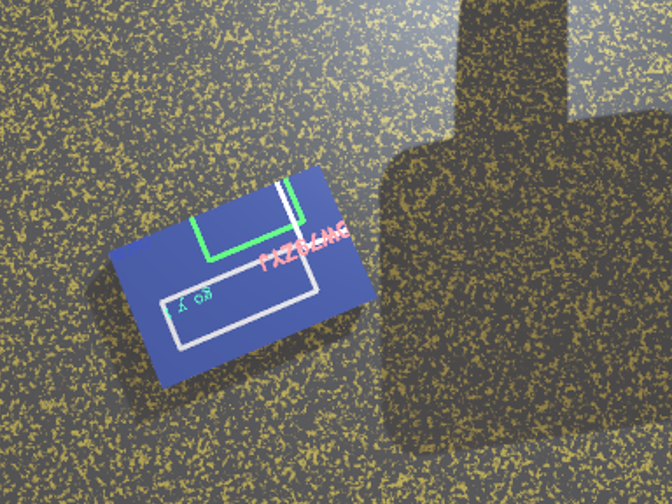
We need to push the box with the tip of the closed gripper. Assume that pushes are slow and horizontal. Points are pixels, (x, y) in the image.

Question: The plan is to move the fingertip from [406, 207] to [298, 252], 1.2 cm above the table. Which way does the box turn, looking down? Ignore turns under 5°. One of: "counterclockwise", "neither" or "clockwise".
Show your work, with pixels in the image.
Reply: In the image, it goes mostly left.
The center of mass is at [241, 275].
The push's line passes through the center of mass.
Pushing left, through the center of mass, slides it with almost no turn.
Answer: neither
